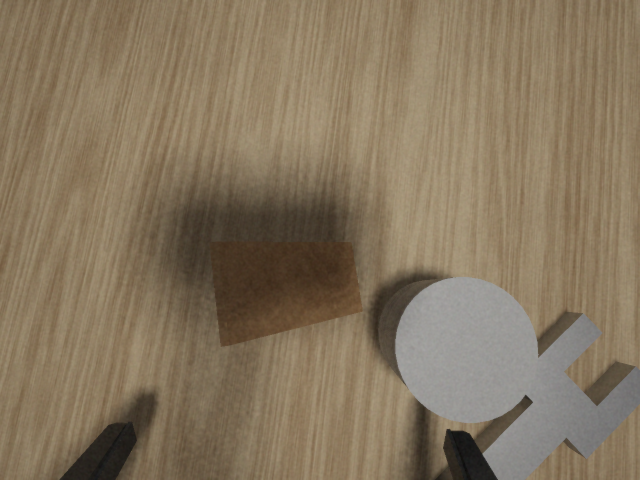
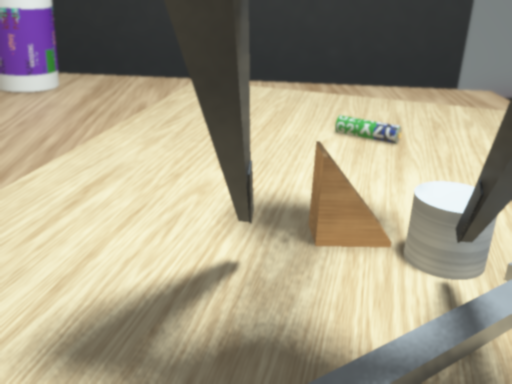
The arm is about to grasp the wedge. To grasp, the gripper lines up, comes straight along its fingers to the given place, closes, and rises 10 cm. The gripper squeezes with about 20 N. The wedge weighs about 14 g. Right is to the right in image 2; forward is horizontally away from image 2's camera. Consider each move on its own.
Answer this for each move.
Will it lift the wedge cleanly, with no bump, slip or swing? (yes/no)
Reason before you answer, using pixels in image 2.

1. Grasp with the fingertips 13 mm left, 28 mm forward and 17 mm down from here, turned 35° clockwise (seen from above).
Open fingertips: [247, 204] and [393, 263]
Their height above the table: 8 mm
Way in: clear.
The fingers overlap it by 3 mm from their tips.
They meet a corner or a slope.
That's too steep for friction to hold.
Answer: no

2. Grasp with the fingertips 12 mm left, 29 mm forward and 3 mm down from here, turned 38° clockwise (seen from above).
Open fingertips: [252, 178] and [395, 235]
Their height above the table: 22 mm
Way in: clear.
The fingers overlap it by 7 mm from their tips.
They only catch its edge, so the first finger pushes it aside.
Answer: no
